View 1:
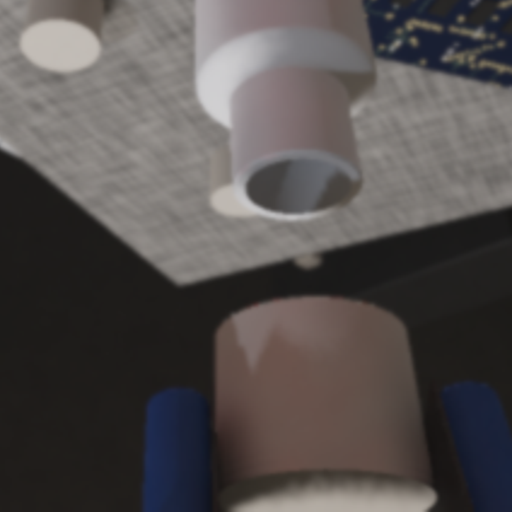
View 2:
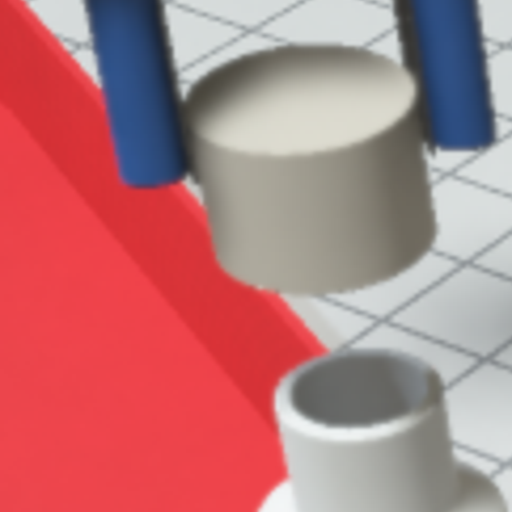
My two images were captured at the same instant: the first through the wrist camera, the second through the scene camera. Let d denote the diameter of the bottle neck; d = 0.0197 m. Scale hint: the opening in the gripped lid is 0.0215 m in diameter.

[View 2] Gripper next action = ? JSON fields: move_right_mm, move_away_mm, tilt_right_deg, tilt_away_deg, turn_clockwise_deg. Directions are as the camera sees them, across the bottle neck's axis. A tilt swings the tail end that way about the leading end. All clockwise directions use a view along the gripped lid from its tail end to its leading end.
{"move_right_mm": 0.6, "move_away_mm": 0.6, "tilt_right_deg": 1, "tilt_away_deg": 0, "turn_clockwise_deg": 0}
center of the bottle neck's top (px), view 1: [297, 188]
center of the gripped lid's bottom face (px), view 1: [309, 337]
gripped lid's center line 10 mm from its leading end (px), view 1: [317, 423]
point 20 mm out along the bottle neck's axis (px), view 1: [313, 325]
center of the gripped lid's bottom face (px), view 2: [326, 238]
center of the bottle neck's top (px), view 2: [358, 390]
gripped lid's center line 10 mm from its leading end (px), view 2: [311, 160]
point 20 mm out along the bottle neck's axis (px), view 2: [333, 244]
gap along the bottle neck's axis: 21 mm
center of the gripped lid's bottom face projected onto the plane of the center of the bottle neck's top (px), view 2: [354, 394]
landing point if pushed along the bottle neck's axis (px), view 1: [293, 190]
